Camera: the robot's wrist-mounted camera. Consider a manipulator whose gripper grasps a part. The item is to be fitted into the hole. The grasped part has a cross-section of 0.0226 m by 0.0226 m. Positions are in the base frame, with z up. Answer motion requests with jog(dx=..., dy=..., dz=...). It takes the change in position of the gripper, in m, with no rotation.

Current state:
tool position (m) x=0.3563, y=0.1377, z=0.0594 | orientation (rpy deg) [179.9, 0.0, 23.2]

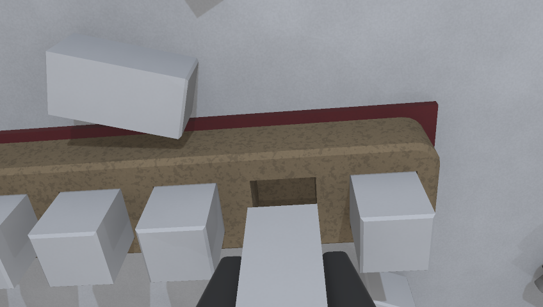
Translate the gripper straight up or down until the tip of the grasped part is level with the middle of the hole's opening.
jog(dx=0.0000, dy=0.0000, dz=-0.0152)
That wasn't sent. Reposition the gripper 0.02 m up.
jog(dx=0.0000, dy=0.0000, dz=0.0200)
